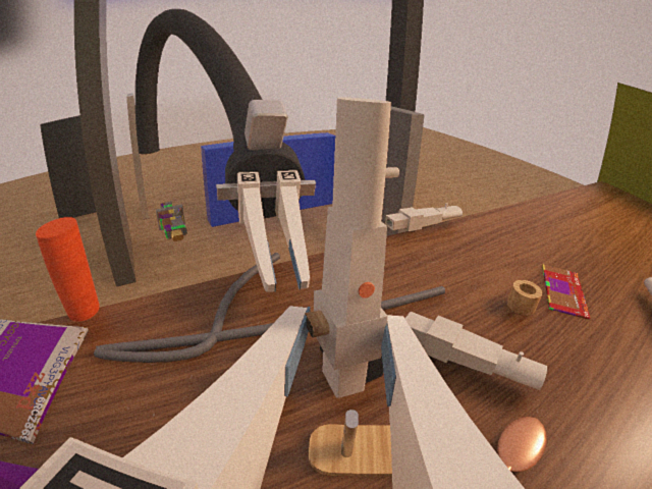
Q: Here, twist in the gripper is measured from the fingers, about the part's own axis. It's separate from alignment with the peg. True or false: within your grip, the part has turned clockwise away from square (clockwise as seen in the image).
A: False

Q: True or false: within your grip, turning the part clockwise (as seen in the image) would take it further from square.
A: False

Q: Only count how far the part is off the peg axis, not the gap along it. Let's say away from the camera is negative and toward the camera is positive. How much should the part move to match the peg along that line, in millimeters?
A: -2.8 mm

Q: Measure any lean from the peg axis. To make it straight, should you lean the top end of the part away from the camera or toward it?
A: toward

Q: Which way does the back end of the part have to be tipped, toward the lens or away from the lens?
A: Toward the lens

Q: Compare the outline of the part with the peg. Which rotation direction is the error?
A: Counterclockwise

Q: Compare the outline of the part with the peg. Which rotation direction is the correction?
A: Clockwise

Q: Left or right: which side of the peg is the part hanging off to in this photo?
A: left

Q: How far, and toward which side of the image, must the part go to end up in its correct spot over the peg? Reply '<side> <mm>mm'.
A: right 5.9mm
